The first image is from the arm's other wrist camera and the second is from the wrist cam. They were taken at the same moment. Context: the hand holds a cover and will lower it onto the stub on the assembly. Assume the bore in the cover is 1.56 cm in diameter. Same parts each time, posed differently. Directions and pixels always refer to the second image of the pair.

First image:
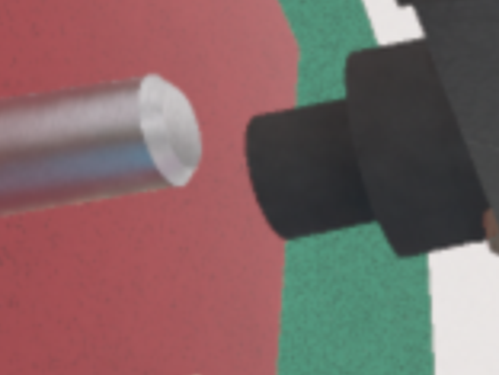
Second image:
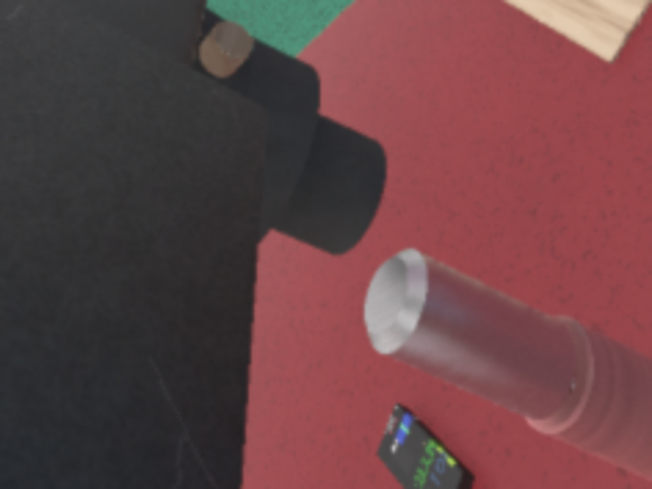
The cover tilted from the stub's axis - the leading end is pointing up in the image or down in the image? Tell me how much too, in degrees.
up, 2°
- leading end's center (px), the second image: (354, 196)
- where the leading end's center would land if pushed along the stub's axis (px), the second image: (387, 212)
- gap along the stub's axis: 7 mm

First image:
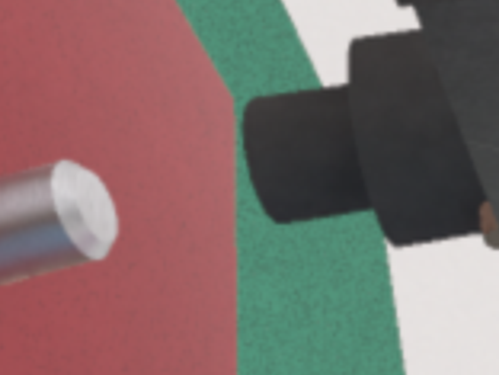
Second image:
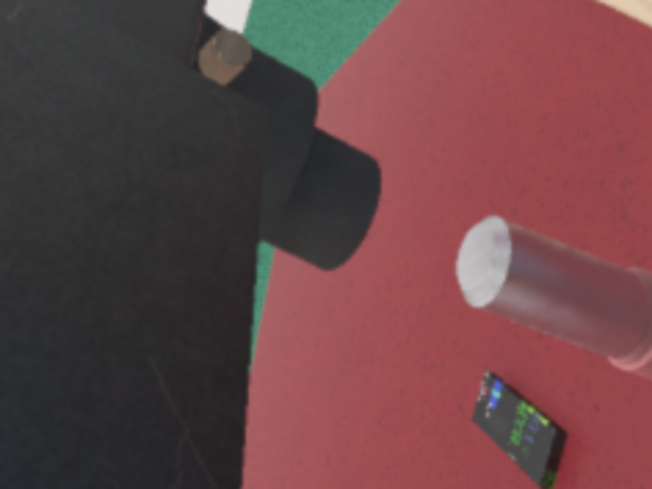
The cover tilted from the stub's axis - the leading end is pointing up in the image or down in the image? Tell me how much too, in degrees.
down, 5°
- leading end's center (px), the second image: (348, 212)
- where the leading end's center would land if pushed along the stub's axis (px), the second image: (483, 264)
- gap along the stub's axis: 26 mm
